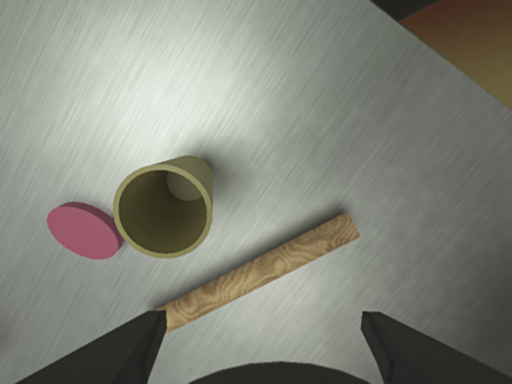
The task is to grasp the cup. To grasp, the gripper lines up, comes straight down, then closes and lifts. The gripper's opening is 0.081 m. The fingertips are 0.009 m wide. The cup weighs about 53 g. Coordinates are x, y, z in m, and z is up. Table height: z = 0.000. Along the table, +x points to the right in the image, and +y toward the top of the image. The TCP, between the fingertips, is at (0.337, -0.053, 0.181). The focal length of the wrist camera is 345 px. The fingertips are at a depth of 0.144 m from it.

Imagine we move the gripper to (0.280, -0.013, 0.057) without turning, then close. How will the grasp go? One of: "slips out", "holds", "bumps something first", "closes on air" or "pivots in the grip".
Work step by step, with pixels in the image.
Open fingertips: (123, 167) and (234, 169)
Their height above the table: 0.057 m
Way in: clear.
The fingers overlap it by 0.038 m from their tips.
Width at the pads: 0.055 m
Once gripped, the pads press on it about 20° from head-on.
Weight: about 53 g
Center of mass: (178, 193), 0.023 m horizontally from the middle of where it's gripped
The pads can hold that.
Answer: holds
